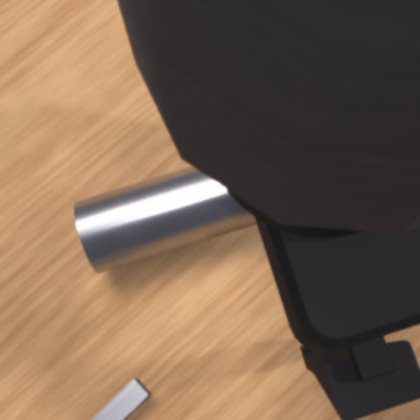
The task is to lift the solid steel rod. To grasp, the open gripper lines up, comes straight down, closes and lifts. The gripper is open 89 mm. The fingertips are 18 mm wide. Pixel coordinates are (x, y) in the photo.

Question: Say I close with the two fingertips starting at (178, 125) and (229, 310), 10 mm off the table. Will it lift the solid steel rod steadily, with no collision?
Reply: Yes
